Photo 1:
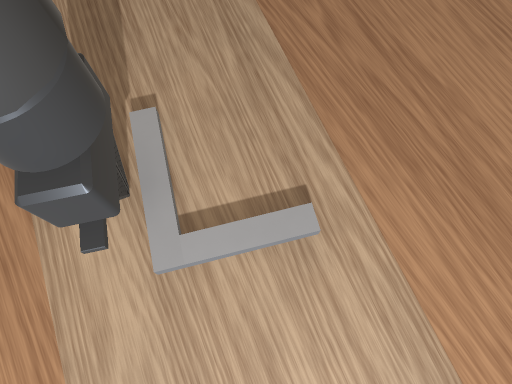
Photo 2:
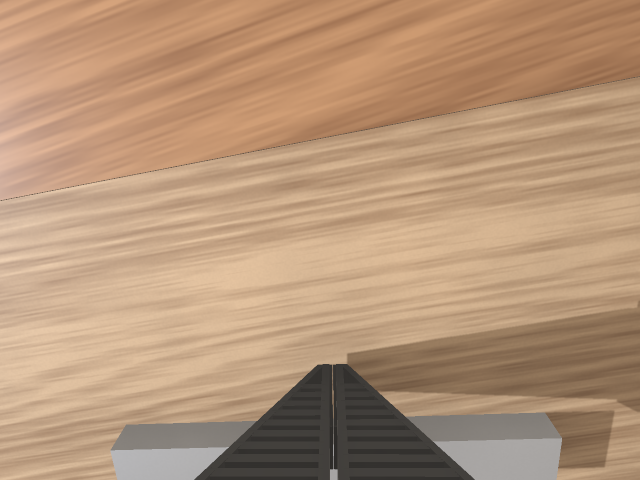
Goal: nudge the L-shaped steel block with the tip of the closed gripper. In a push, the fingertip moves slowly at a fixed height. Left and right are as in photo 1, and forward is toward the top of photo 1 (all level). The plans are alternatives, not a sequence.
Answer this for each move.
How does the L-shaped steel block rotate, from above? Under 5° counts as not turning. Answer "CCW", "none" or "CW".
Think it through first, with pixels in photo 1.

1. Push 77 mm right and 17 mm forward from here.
Center of mass: (195, 205)
Path: (121, 192) to (218, 173)
Looking along the push, its line passes 24 mm left of the center of mass.
Pushing on the left turns it clockwise.
Answer: CW

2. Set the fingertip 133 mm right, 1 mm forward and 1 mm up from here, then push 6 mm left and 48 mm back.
Center of mass: (195, 205)
Path: (288, 190) to (282, 249)
Looking along the push, its line passes 71 mm left of the center of mass.
Pushing on the left turns it clockwise.
Answer: CW

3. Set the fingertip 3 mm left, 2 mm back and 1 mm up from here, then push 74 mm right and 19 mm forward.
Center of mass: (195, 205)
Path: (116, 194) to (210, 172)
Looking along the push, its line passes 25 mm left of the center of mass.
Pushing on the left turns it clockwise.
Answer: CW
